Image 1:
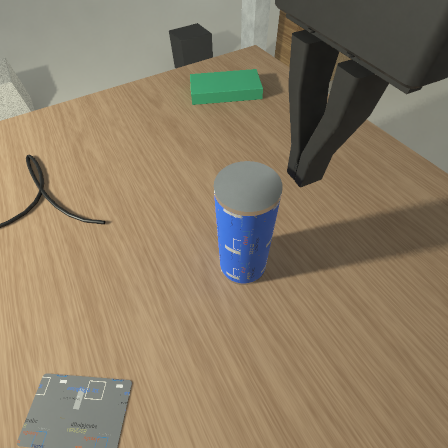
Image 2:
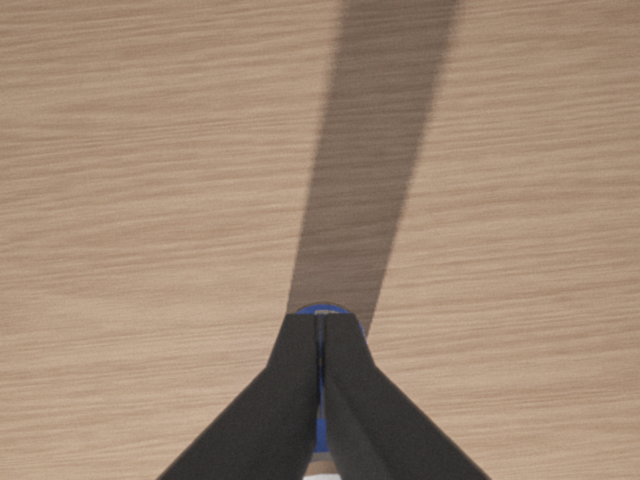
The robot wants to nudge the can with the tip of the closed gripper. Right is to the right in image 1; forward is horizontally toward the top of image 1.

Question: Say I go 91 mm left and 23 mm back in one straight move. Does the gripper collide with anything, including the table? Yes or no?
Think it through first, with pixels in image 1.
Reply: Path of the gripper's tip: (304, 175) to (198, 197)
Height above the table: 118 mm to 118 mm
After 19 mm, a finger hits the can at (273, 186).
Answer: Yes
